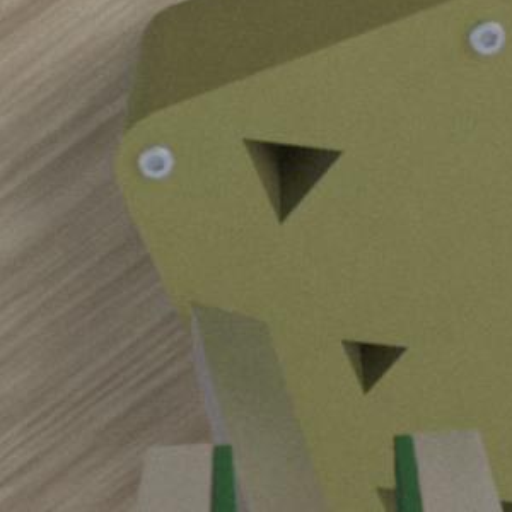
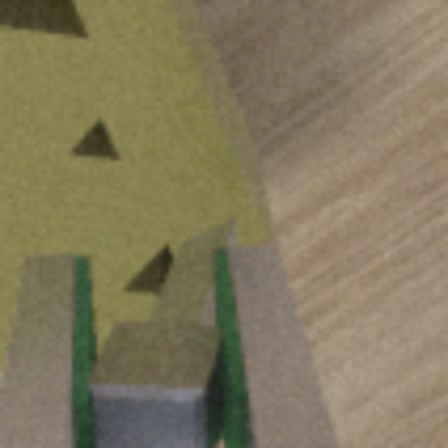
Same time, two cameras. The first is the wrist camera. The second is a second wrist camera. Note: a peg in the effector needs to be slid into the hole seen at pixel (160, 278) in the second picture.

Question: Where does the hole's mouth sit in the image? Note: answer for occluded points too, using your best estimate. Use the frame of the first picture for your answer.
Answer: (288, 171)
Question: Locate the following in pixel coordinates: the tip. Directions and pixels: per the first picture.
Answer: (216, 329)
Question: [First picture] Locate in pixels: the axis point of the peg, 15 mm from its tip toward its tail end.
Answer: (243, 421)
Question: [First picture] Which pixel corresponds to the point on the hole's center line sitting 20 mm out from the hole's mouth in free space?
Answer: (291, 250)
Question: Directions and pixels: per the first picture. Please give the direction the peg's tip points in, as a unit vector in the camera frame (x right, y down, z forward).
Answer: [-0.25, -0.48, 0.84]
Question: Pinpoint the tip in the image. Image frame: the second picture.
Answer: (218, 244)
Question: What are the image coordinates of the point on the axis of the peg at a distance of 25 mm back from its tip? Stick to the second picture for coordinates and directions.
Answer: (193, 312)
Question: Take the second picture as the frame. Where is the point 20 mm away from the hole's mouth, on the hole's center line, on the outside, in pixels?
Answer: (165, 351)
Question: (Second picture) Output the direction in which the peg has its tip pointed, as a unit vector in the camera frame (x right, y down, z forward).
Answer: [0.16, -0.14, 0.98]
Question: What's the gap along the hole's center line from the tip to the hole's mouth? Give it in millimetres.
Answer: 11.8 mm
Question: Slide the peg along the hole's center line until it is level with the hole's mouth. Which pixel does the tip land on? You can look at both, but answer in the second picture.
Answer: (213, 204)
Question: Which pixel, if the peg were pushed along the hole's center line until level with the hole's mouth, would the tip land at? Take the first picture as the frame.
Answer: (219, 280)
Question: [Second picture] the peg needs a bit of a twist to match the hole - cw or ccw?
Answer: ccw
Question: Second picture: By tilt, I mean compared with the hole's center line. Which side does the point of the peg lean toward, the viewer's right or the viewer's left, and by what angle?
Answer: The viewer's right, 10.9°
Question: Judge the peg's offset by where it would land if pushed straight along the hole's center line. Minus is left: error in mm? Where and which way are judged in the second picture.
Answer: 9.6 mm
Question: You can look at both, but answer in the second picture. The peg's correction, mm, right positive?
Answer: -9.6 mm
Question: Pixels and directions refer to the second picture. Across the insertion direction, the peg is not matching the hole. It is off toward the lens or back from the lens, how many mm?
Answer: Toward the lens, 13.1 mm.
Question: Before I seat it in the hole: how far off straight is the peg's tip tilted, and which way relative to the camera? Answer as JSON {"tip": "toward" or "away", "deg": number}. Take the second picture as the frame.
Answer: {"tip": "away", "deg": 11.8}
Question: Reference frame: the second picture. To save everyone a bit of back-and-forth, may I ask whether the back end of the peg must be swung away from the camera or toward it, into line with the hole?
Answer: Away
